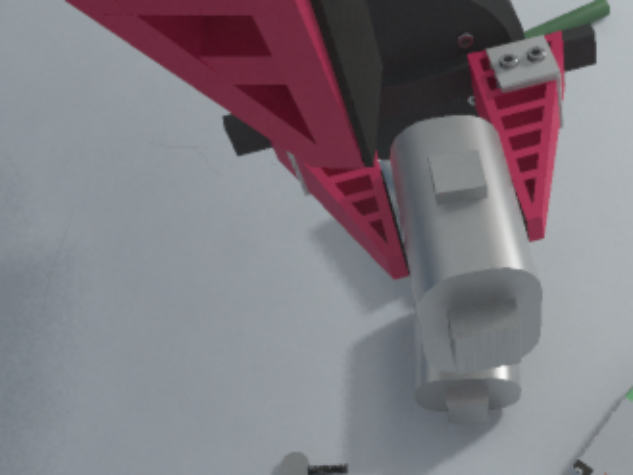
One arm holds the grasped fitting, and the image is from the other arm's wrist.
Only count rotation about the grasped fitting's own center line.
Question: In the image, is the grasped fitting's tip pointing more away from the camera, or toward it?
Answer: Toward
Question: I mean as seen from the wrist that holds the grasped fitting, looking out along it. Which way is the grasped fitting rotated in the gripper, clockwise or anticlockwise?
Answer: Anticlockwise
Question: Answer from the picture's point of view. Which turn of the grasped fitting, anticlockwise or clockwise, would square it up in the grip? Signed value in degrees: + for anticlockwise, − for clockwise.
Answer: 5
